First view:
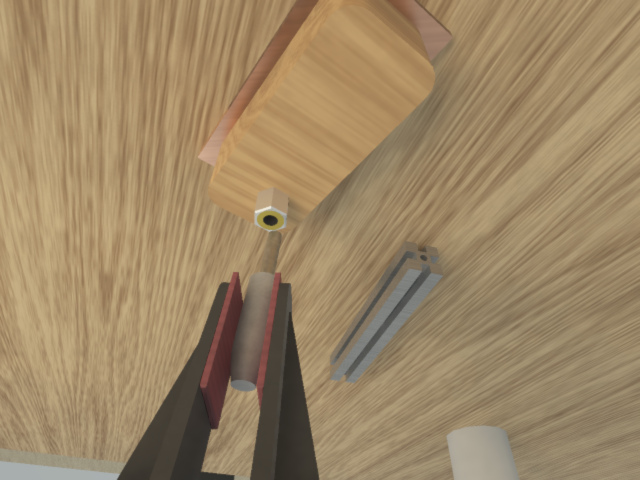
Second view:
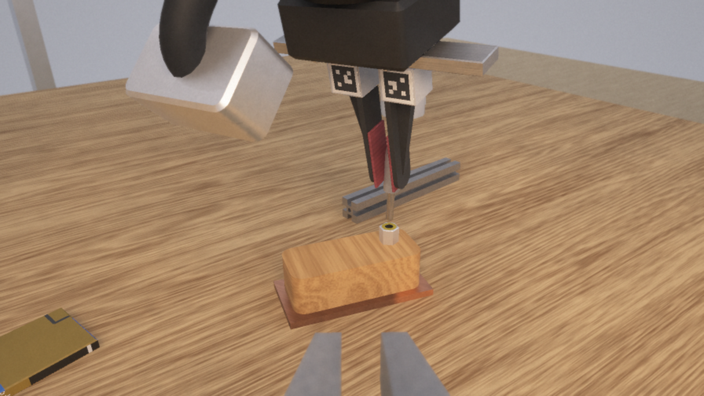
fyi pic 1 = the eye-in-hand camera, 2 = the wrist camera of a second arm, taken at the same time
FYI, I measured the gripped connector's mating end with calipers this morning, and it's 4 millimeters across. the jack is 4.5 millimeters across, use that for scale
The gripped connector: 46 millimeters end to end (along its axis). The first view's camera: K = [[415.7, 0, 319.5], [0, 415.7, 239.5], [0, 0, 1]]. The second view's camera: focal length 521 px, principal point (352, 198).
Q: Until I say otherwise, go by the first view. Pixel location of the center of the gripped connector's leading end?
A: (275, 233)
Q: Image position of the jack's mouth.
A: (270, 220)
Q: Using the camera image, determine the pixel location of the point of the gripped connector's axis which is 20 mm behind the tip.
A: (263, 288)
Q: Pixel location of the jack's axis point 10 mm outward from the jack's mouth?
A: (267, 246)
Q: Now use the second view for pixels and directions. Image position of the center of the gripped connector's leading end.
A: (389, 219)
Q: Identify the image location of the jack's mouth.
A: (389, 226)
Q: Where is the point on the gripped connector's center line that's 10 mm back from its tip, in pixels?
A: (390, 203)
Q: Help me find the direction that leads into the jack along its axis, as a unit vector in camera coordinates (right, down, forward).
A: [0.02, 0.90, 0.44]
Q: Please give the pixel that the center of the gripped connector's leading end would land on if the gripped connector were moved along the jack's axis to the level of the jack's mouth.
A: (389, 223)
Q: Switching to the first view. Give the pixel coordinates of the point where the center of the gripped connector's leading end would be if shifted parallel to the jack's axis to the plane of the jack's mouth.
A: (276, 227)
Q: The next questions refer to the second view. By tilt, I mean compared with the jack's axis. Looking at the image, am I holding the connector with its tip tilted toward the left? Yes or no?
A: Yes
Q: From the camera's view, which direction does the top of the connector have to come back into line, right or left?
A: Left
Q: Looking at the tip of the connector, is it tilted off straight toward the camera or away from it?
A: Away
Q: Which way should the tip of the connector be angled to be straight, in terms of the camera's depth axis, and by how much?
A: Toward the camera, 3.1°
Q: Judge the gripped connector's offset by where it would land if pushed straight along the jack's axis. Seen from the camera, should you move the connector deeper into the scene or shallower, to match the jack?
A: Shallower
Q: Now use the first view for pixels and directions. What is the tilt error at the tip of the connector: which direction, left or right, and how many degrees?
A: Right, 3.7°
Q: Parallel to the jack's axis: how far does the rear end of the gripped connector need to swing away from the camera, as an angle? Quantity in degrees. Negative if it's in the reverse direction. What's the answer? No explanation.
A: 1.0
